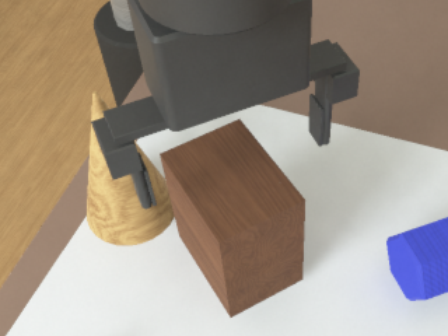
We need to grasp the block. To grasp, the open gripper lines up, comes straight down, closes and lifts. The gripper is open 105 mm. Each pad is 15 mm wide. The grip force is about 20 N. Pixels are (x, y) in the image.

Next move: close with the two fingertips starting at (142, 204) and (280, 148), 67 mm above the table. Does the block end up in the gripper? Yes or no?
Yes
